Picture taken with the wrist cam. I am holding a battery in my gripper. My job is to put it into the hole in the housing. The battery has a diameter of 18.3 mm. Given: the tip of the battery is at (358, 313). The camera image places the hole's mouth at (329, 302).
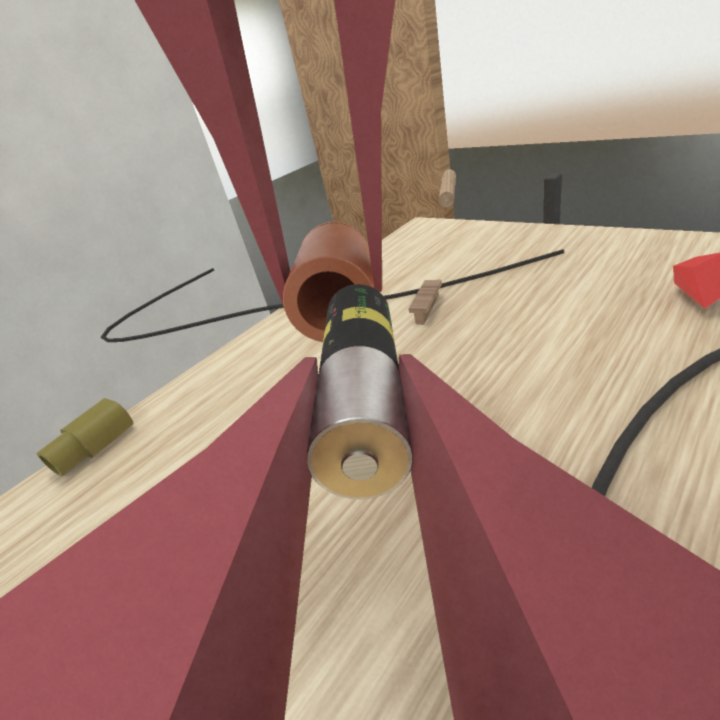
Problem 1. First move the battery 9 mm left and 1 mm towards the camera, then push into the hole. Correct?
Yes. It's already straight, so go ahead.

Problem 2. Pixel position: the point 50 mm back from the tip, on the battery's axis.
(359, 411)

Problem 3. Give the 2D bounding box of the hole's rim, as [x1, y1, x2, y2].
[297, 271, 360, 331]

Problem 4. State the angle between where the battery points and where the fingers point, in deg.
9°

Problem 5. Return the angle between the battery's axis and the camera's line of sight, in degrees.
23°

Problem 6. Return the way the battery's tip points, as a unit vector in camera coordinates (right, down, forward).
[-0.01, -0.49, 0.87]

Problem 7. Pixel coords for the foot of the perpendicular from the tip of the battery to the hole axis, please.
(328, 309)

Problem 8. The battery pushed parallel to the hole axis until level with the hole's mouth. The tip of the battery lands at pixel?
(358, 306)

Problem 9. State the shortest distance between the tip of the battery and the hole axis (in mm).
9 mm
